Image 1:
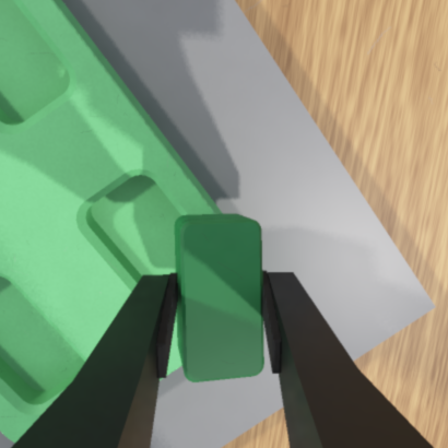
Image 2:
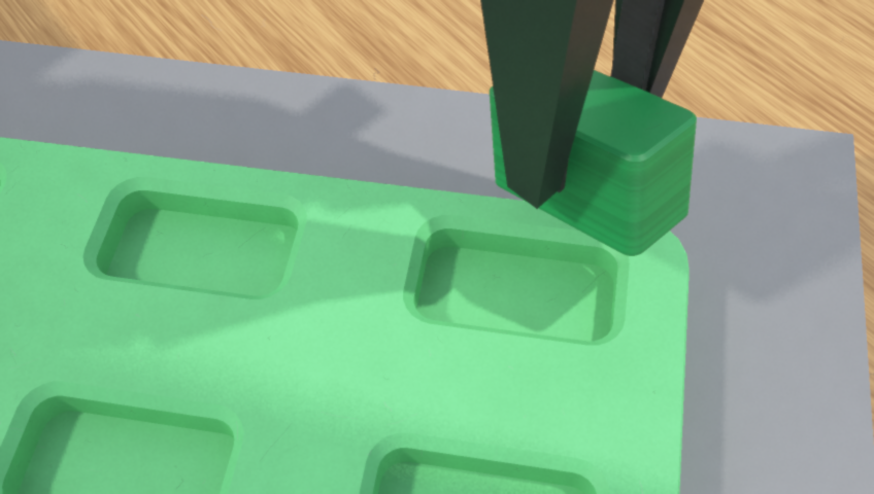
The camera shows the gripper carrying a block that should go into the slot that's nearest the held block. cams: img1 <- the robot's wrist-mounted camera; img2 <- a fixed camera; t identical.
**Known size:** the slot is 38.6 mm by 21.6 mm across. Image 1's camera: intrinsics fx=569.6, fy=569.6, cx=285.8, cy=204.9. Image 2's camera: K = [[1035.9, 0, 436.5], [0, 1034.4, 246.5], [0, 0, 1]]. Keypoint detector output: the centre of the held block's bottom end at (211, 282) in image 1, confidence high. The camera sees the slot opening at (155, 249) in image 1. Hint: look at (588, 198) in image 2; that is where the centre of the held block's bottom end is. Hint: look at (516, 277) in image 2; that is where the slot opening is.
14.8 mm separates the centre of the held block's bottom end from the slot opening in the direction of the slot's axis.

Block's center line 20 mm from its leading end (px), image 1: (222, 299)
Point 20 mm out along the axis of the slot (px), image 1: (147, 278)
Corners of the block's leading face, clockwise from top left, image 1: (176, 217), (241, 215), (244, 345), (180, 350)
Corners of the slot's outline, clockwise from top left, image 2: (428, 220), (620, 244), (612, 339), (409, 311)
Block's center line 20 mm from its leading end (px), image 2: (589, 109)
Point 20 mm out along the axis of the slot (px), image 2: (521, 218)
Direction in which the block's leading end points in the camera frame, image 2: [0.09, 0.74, 0.66]
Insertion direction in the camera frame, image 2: [0.02, 0.55, 0.83]
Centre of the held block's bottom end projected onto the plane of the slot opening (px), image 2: (581, 242)
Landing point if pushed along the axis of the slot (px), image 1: (211, 261)

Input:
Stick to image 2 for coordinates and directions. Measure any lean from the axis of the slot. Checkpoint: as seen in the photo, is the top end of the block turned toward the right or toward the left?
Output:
left

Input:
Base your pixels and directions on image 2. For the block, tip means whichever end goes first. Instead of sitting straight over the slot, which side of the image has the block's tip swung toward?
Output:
Right

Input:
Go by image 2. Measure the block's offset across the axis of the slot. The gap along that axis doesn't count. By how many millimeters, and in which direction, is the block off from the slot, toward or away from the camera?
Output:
10.0 mm away from the camera

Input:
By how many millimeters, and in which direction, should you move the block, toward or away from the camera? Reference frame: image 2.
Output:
10.0 mm toward the camera

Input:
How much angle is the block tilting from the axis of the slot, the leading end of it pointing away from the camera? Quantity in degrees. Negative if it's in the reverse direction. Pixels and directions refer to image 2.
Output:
-14

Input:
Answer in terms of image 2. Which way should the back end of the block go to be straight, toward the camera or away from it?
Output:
Toward the camera, by 14°.

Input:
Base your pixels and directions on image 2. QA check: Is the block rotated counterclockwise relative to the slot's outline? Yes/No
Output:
No

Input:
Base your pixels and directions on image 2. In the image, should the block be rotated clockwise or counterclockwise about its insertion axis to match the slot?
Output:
counterclockwise
